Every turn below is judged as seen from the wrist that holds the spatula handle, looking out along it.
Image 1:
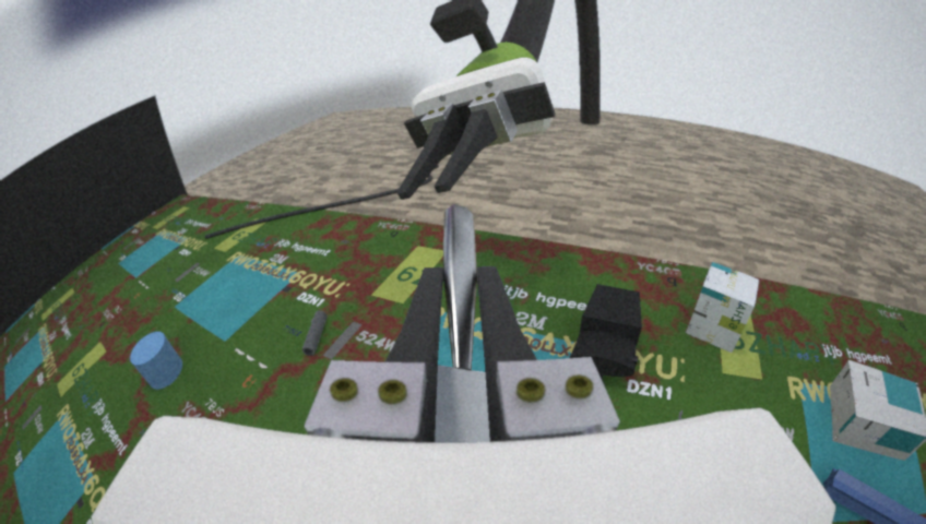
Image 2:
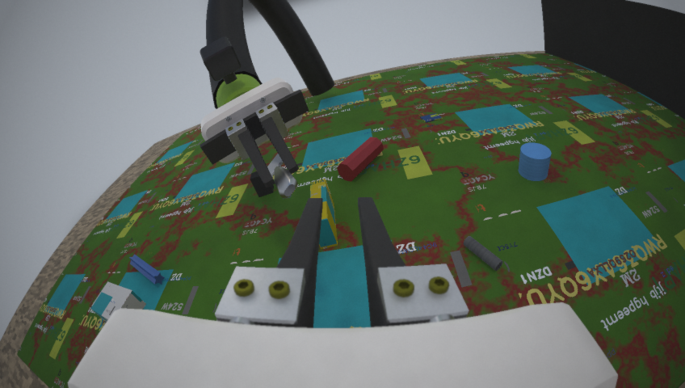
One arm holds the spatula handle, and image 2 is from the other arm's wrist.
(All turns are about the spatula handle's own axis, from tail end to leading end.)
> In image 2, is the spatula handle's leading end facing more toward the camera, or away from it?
Toward

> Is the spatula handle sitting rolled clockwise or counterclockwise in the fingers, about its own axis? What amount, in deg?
23° clockwise

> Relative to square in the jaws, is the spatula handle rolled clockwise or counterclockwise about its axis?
Clockwise
